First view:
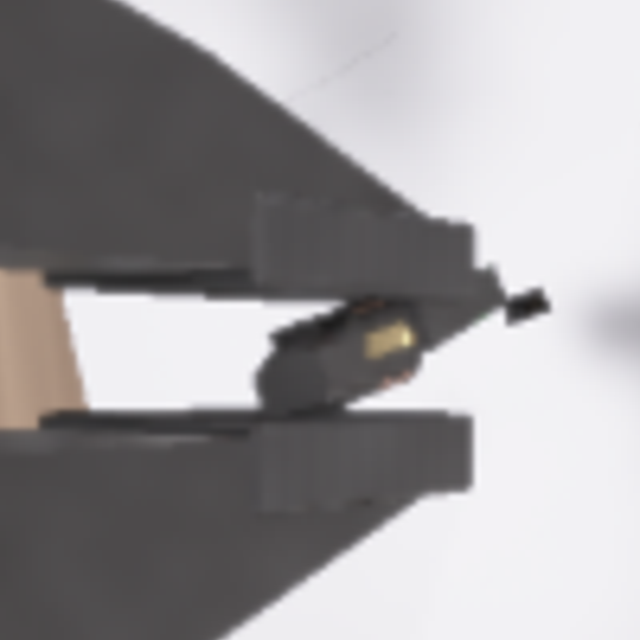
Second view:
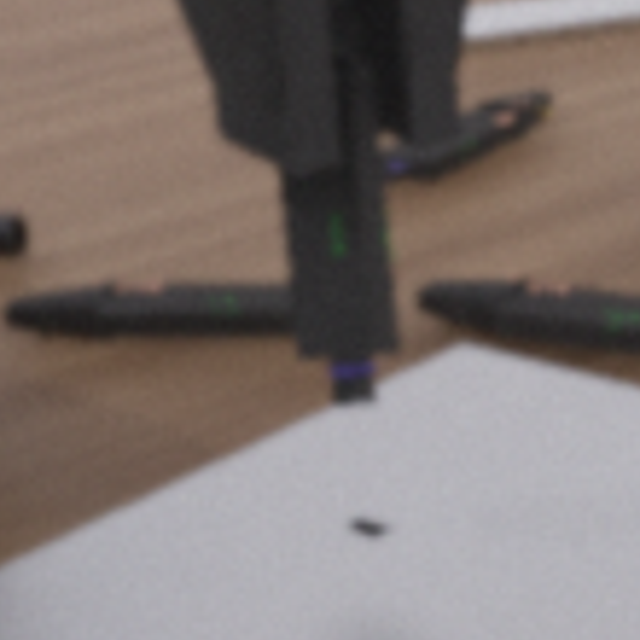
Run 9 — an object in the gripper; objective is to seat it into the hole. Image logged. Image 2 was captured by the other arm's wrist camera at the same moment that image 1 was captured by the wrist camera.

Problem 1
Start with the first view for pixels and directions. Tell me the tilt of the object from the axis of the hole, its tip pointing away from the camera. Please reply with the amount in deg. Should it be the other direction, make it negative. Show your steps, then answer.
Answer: Tip at (452,299)
30 mm back along its center line: (367,344)
If it were straight, that would be at (254,284)
The difference has a component of 103.9 px nearer to the camera
At about 11.32 px/mm, that's 103.9 / 11.32 = 9.2 mm
Its rear end leans asin(9.2 / 30) = 18° that way, so its tip points further from the camera
So: 18
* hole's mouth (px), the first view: (526,306)
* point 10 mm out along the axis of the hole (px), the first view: (476,302)
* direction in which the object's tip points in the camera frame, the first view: [0.14, -0.12, 0.98]
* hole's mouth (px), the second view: (367,528)
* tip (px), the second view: (354,404)
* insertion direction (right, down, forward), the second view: [0.05, 0.91, 0.42]
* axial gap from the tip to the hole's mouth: 14.2 mm
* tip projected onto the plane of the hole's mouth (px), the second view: (367,528)
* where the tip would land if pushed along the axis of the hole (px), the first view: (525,305)
